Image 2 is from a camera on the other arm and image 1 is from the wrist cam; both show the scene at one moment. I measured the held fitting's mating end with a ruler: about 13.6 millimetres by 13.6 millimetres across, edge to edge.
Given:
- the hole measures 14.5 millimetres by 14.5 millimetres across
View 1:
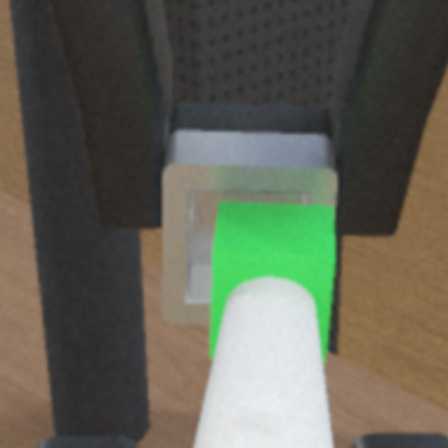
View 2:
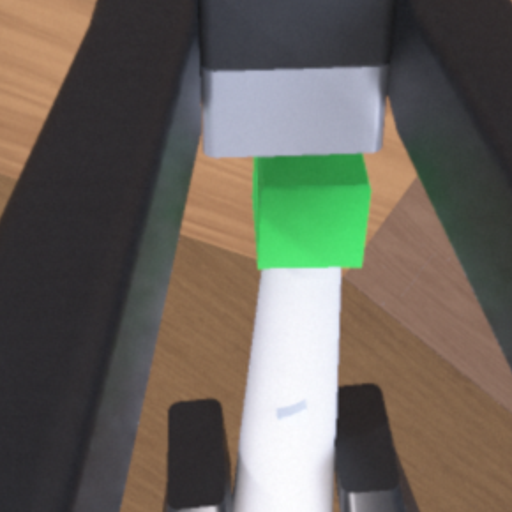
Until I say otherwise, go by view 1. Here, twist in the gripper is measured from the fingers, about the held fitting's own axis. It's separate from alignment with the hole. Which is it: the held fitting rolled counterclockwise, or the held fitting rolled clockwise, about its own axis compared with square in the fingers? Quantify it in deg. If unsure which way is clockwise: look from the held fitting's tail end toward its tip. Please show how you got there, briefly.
Across its tip, its midline runs from [220, 251] to [325, 256]
Square in the fingers, that would run from [220, 251] to [325, 256]
So it's rolled about 0°
So: 0°
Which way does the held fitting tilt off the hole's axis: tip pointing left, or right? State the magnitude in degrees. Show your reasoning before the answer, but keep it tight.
Tip at [272, 254]
30 mm back along its center line: [266, 380]
If it were straight, that would be at [275, 371]
The difference has a component of 8.4 px left
At about 9.57 px/mm, that's 8.4 / 9.57 = 0.9 mm
Its tail end leans asin(0.9 / 30) = 2° that way, so its tip points right
So: right, 2°
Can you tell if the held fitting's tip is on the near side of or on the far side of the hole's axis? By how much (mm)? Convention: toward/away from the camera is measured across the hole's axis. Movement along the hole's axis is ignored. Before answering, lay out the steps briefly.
View 1: tip at [272, 254], hole at [246, 249]
View 2: tip at [311, 151], hole at [286, 102]
Let g be the gap along the axis, d the offset away from view 1's camera, and s the offset to the right in view 1
s ≈ 3.3 mm
In view 1 it looks 0.6 mm out along the axis: 0.39 g + 0.92 d - 0.02 s = 0.6
In view 2 it looks 6.2 mm out along the axis: 0.82 g - 0.57 d - 0.03 s = 6.2
Solving: g = 6.3 mm, d = -2.0 mm
So: near side, 2.0 mm
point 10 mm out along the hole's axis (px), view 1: [246, 282]
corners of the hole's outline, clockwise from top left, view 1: [190, 191], [308, 195], [300, 303], [188, 300]
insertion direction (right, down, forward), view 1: [0.04, -0.60, 0.80]
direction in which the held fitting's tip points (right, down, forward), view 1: [0.07, -0.63, 0.77]
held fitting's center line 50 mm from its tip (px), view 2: [290, 399]
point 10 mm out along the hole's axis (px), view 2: [284, 164]
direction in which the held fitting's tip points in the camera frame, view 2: [0.02, -0.83, -0.56]
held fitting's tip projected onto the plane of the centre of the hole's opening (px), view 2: [312, 111]
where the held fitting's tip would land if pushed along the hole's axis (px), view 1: [272, 233]
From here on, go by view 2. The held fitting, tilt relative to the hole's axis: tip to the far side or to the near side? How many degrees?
near side, 2°
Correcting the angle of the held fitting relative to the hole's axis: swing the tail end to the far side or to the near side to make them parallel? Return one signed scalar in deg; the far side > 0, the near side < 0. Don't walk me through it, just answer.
-2
